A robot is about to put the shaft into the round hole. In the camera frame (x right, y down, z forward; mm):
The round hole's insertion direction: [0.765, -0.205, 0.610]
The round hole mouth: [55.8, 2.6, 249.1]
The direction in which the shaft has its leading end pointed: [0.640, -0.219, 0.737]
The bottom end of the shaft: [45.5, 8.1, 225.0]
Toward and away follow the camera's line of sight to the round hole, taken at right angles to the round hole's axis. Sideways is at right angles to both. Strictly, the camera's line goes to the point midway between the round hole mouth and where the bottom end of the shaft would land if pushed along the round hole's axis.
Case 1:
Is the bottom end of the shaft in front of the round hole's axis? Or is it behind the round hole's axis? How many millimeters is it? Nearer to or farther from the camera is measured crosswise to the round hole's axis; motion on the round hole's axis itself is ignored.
11.8 mm in front
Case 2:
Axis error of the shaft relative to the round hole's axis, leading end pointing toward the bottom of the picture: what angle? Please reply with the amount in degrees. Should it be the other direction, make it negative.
-4
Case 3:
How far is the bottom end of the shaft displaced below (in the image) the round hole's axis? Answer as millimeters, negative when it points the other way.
4.0
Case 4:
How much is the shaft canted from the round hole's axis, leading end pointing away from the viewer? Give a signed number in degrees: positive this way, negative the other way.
10
